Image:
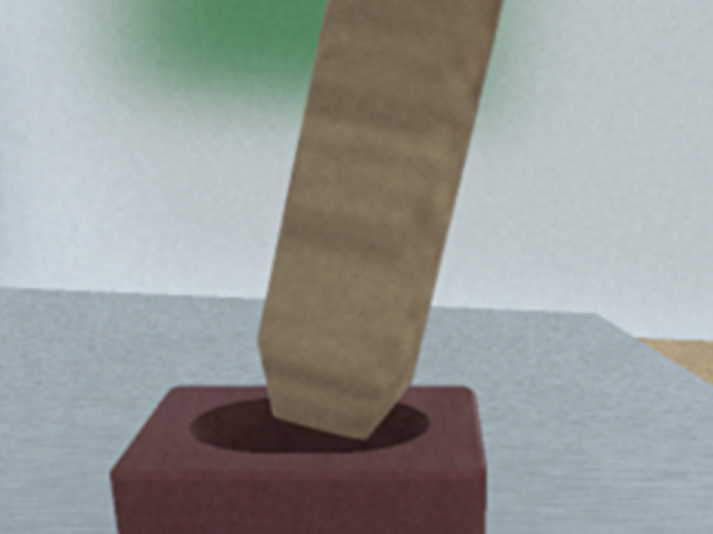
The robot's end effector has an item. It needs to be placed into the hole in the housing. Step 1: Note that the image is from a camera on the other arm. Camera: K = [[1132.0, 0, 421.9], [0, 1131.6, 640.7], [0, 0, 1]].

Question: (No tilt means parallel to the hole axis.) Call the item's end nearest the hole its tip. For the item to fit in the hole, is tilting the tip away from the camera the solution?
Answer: Yes
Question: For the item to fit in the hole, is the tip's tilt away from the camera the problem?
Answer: No
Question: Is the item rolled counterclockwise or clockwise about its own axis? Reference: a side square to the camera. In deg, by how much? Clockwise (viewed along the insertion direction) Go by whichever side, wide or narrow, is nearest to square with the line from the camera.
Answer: clockwise, 25 degrees
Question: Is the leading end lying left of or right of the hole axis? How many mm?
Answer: right, 0.6 mm
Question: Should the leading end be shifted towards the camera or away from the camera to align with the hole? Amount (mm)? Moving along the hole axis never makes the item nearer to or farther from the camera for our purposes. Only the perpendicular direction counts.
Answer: away, 3.8 mm
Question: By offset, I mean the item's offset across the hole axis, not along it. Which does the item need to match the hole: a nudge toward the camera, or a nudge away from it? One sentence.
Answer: It needs a nudge away from the camera.
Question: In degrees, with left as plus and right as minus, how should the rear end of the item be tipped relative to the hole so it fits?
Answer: +15°
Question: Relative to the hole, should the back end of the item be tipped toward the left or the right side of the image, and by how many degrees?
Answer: Toward the left side, 15 degrees
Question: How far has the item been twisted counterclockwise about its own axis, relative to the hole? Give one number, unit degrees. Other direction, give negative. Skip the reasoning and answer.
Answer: -22
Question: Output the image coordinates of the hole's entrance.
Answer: (310, 423)
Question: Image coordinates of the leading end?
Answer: (319, 426)
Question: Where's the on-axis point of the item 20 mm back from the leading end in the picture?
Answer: (397, 80)
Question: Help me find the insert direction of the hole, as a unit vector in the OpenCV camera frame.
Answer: [0.00, 0.88, 0.47]
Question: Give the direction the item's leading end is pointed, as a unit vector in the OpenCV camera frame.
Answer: [-0.24, 0.94, 0.23]
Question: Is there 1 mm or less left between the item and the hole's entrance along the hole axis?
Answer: yes
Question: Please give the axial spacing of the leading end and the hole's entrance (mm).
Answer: 0.9 mm
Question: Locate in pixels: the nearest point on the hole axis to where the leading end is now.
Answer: (309, 409)
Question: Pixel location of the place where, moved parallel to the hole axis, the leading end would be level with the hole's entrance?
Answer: (320, 441)
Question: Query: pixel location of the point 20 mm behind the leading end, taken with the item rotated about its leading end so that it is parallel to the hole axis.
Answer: (303, 57)
